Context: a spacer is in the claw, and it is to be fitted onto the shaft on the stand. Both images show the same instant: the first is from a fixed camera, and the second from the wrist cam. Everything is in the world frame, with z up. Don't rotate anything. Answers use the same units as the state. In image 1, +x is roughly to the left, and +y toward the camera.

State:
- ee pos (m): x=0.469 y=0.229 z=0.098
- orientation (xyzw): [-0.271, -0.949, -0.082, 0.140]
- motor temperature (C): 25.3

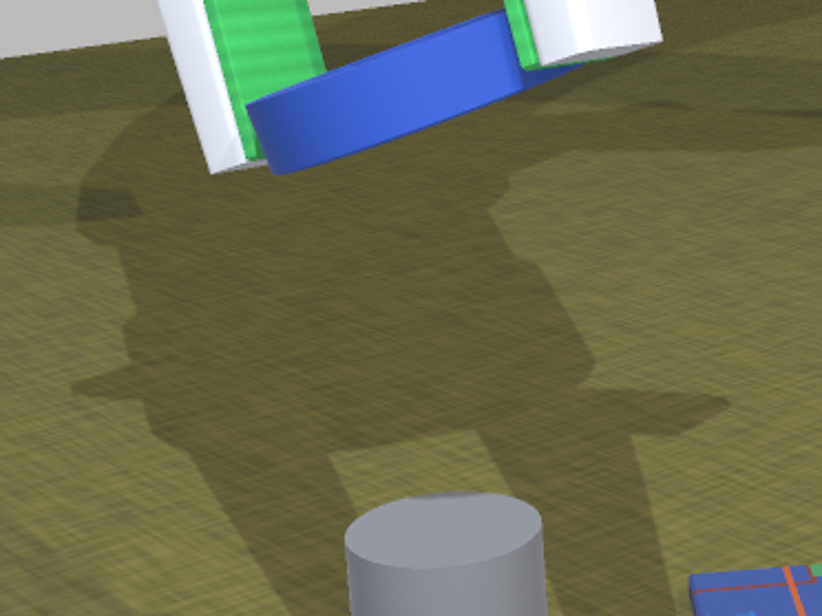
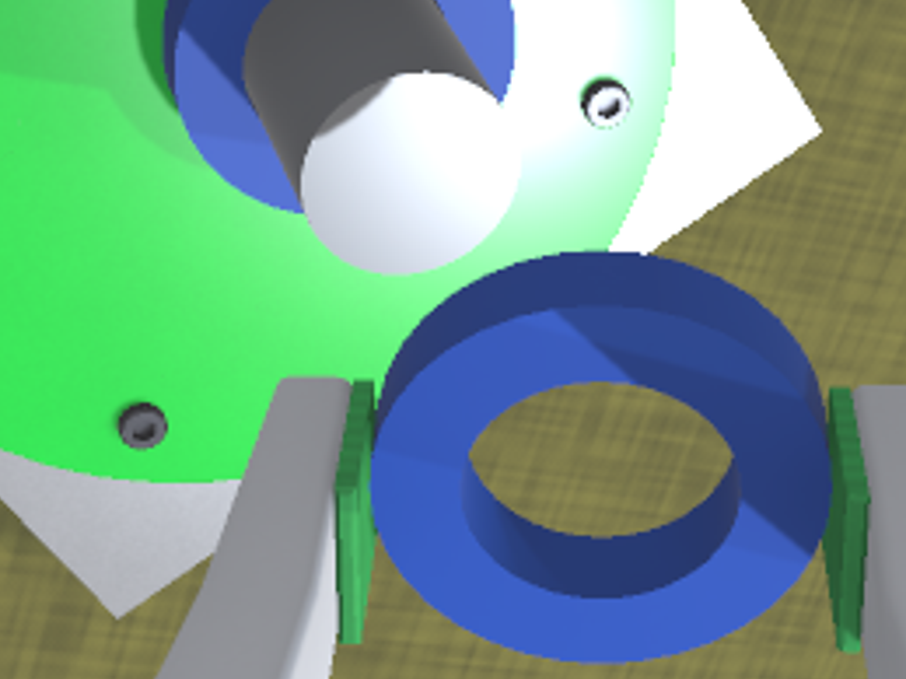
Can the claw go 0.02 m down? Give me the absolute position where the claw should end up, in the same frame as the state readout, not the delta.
x=0.469 y=0.229 z=0.078
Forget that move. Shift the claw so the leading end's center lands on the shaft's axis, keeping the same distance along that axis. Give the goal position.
x=0.472 y=0.227 z=0.098
